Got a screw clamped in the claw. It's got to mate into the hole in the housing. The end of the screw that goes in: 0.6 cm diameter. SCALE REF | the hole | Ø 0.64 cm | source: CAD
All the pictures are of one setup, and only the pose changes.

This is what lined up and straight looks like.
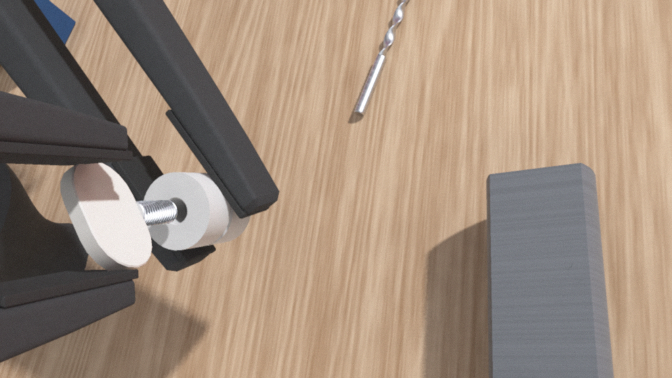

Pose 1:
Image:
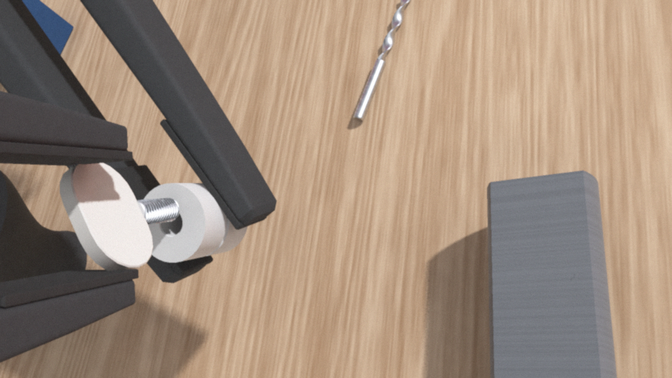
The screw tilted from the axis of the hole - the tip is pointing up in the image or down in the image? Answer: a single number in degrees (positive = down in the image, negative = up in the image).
-1
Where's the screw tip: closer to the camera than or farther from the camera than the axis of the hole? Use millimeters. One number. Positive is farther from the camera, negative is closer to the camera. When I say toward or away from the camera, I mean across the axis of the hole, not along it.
-0.7
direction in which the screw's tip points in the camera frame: [0.36, -0.03, 0.93]

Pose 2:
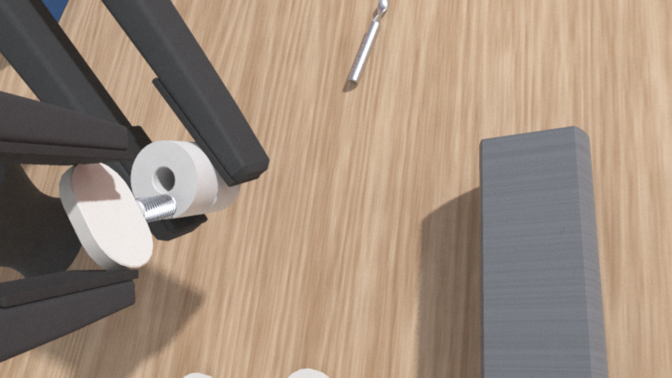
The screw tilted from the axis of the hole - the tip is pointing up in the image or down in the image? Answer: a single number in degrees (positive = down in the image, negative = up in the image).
-2
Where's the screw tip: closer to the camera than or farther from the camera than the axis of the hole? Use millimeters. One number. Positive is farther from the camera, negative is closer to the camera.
-1.6
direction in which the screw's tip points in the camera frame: [0.32, -0.07, 0.94]

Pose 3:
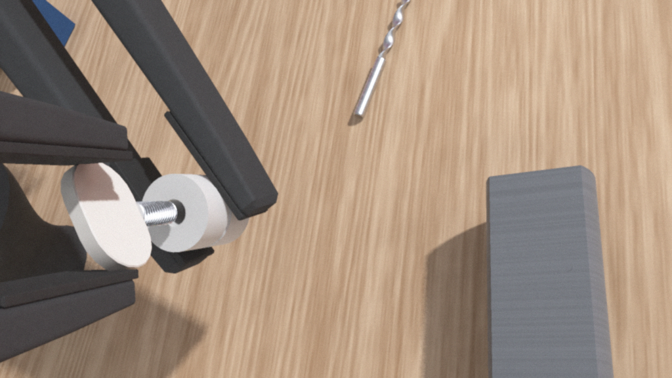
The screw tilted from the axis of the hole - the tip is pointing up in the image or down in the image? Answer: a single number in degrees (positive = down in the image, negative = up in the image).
0
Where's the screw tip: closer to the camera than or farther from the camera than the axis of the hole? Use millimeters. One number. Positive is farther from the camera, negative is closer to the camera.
0.0
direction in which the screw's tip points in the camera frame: [0.33, 0.01, 0.94]

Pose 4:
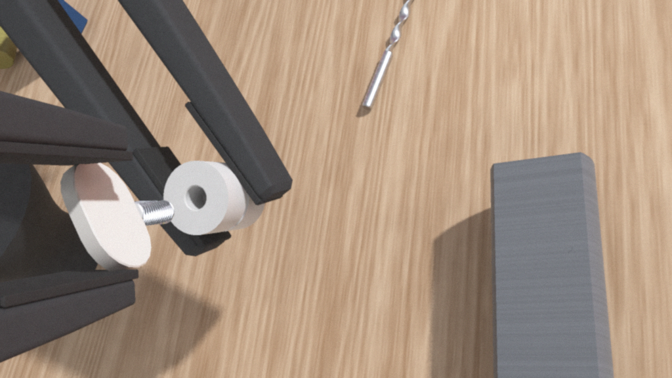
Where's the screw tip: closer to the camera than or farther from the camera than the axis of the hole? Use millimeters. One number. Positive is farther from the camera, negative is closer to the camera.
1.2
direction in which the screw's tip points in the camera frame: [0.29, -0.01, 0.96]

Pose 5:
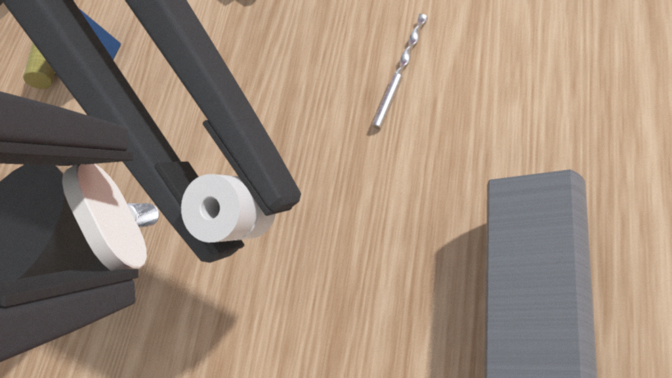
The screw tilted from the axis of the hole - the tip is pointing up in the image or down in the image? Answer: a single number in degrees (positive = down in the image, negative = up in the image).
-1
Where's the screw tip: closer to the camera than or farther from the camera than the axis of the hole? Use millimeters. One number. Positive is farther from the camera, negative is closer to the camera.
0.0
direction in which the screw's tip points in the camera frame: [0.11, 0.02, 0.99]

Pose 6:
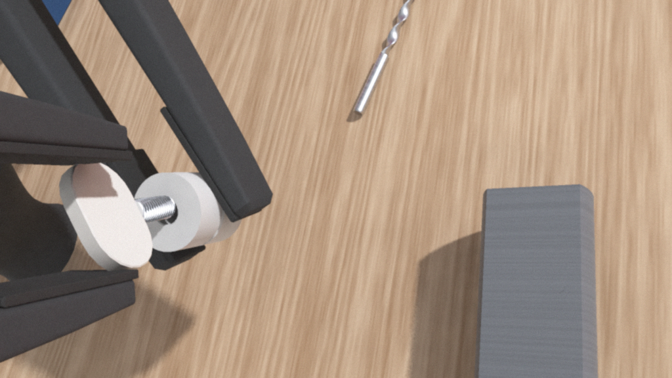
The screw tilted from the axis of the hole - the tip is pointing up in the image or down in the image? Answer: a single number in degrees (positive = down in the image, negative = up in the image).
-2
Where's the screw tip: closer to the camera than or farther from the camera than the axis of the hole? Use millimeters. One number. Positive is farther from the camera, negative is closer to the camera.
-0.1
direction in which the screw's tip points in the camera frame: [0.31, -0.06, 0.95]

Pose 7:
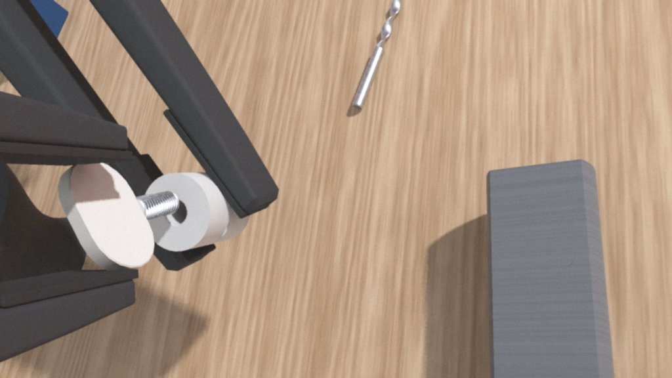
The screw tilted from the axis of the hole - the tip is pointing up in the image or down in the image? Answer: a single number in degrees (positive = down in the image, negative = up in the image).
-4
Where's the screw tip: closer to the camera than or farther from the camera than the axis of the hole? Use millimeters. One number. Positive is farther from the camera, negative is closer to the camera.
-0.6
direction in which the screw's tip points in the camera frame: [0.35, -0.11, 0.93]
